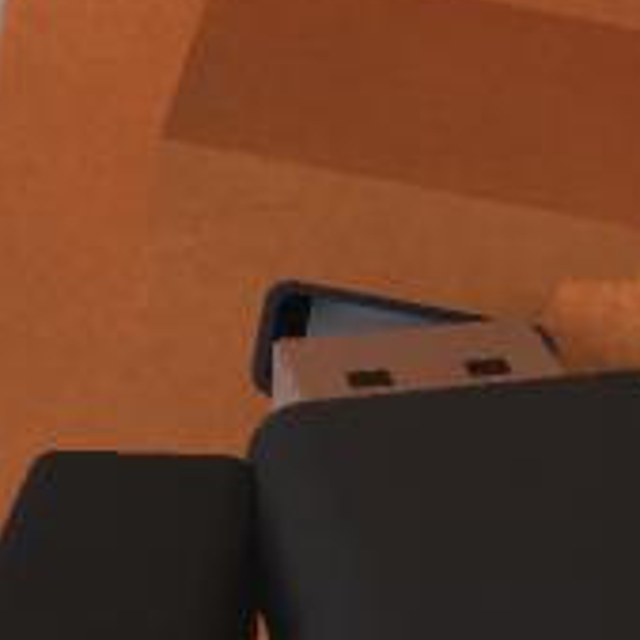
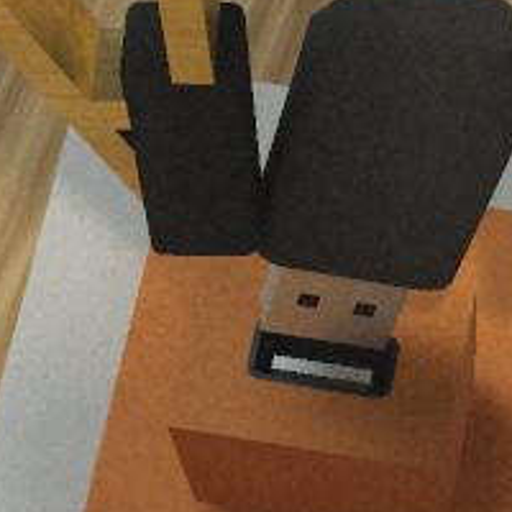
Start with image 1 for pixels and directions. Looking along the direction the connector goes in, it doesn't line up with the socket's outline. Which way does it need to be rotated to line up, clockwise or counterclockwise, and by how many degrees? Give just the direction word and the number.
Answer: clockwise 9

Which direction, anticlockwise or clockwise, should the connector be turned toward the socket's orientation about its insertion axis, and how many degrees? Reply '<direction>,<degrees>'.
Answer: clockwise,9

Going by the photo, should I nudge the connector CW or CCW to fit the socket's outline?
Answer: Nudge it 9° CW.

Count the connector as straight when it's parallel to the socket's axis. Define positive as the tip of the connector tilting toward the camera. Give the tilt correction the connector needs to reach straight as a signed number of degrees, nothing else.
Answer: 14

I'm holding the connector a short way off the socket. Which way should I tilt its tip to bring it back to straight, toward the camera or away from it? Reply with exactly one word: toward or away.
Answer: toward

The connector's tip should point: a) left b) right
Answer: b

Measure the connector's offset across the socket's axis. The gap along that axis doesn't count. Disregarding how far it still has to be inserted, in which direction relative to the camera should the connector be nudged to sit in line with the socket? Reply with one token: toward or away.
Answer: away

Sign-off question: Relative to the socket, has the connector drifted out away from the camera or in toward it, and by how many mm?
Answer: In toward the camera, 1.9 mm
